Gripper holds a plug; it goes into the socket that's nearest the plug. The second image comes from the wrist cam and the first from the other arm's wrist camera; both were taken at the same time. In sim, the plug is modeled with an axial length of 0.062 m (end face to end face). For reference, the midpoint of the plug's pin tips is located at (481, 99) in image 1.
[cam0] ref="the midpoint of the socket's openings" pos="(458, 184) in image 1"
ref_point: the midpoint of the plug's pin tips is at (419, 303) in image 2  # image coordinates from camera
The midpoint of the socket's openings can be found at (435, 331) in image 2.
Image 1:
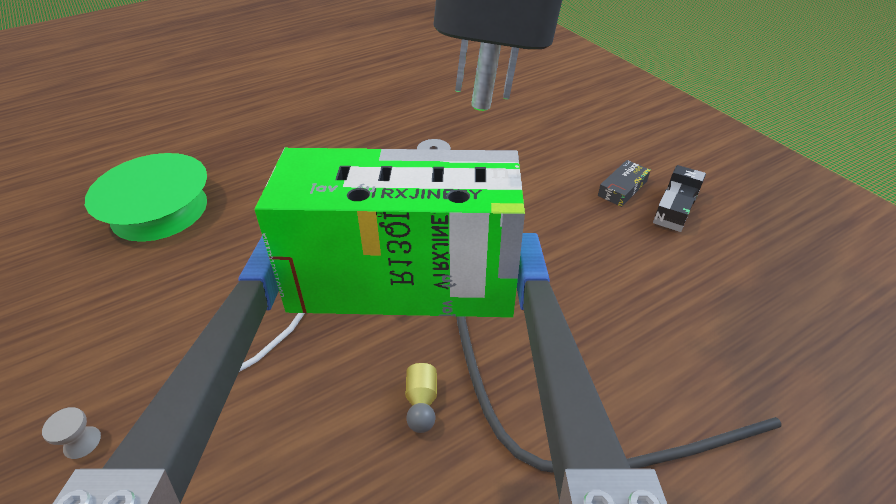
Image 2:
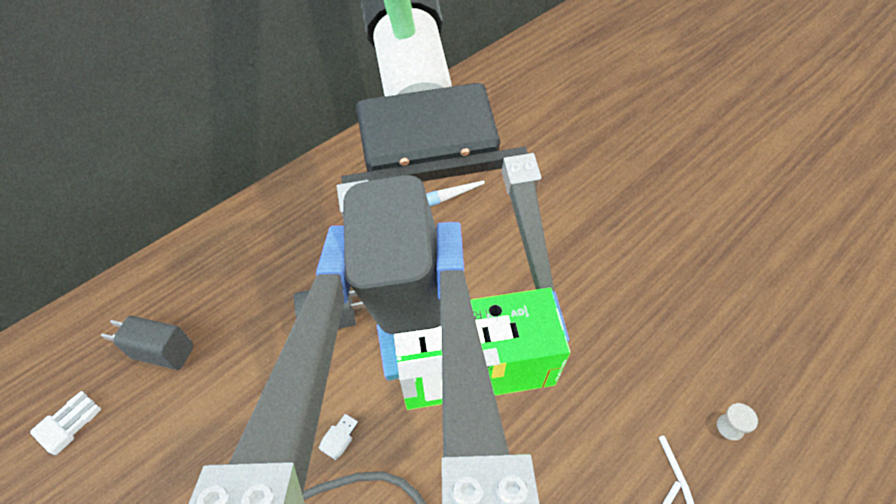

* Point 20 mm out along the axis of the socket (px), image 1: (459, 121)
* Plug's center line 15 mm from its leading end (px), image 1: (491, 38)
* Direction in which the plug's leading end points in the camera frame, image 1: [-0.12, 0.78, 0.61]
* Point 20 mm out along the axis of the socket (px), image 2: (434, 311)
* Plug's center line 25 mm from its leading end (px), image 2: (407, 278)
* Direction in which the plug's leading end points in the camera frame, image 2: [0.12, 0.44, 0.89]
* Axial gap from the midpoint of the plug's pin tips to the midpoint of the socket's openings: 27.0 mm
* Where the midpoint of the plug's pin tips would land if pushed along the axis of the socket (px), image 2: (422, 331)
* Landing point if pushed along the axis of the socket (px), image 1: (478, 186)
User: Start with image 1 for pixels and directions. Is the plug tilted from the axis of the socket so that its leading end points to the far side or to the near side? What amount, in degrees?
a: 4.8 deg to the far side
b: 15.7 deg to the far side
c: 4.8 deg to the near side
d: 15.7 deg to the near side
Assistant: c
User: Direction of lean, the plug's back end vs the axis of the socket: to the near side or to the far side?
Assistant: Far side
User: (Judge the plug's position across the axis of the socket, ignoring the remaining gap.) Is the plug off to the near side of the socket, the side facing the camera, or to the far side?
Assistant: near
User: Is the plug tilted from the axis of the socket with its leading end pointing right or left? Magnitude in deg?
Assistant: 7.0 deg left
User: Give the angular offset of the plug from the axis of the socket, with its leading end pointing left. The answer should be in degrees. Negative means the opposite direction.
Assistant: +7.0
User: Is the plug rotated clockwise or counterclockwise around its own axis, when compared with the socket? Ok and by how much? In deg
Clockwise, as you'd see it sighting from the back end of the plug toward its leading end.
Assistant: 3.8 deg clockwise
